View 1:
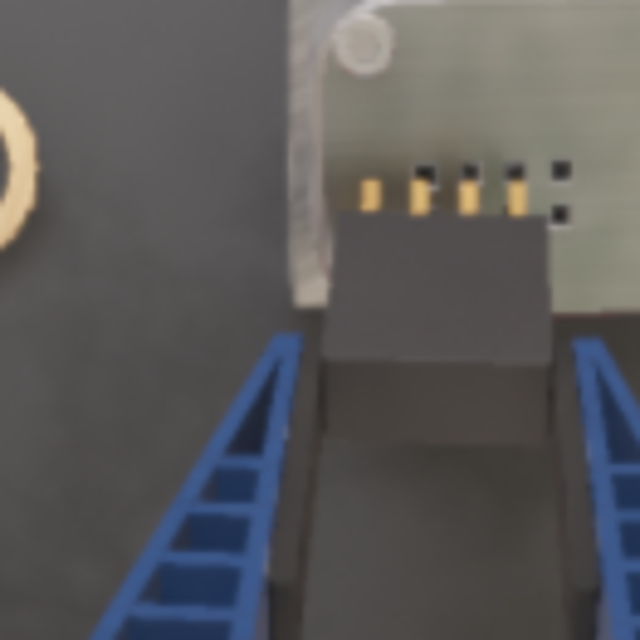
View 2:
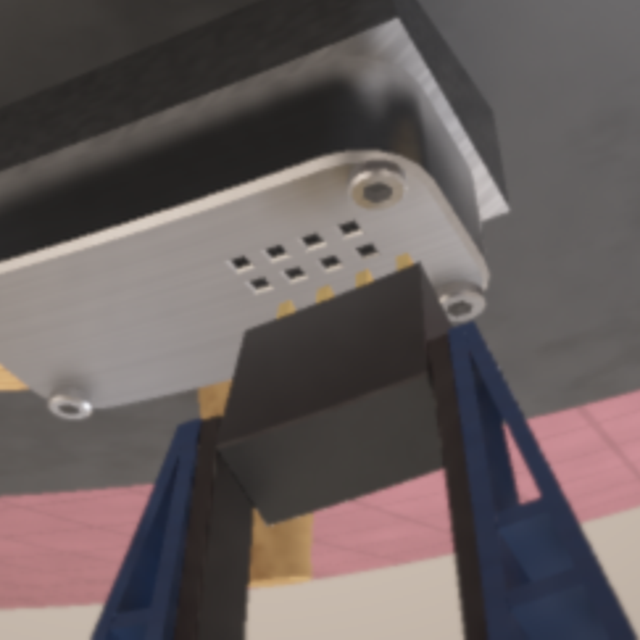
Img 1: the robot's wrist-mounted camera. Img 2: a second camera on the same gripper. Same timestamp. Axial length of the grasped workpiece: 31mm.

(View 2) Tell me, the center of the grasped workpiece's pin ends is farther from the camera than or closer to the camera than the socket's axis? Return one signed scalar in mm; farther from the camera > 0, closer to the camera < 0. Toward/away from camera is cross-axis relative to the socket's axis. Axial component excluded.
-2
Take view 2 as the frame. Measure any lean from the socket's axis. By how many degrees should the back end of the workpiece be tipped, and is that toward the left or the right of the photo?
3°, toward the right.
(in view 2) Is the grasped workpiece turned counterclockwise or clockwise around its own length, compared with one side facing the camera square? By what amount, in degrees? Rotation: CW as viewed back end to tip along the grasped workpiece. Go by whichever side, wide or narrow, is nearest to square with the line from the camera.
Counterclockwise, 28°
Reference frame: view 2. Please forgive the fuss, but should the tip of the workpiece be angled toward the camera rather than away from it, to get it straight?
Yes
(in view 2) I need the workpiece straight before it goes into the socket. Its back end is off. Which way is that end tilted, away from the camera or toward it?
Toward the camera.
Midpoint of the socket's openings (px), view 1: [493, 196]
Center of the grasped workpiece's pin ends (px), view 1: [444, 207]
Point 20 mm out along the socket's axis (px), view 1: [521, 236]
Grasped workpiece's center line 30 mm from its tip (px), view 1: [436, 397]
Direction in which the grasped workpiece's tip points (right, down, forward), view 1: [0.02, -0.46, 0.89]
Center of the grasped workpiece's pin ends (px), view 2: [354, 300]
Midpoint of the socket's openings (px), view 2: [303, 258]
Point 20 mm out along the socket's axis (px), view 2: [301, 393]
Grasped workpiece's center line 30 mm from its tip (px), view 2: [343, 451]
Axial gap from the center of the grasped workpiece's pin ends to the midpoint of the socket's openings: 8 mm
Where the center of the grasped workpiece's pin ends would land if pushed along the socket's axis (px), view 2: [352, 247]
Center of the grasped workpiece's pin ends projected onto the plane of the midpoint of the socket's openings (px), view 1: [435, 191]
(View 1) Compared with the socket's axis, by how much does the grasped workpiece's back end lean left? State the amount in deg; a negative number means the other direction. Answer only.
7
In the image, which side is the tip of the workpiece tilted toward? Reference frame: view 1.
Right
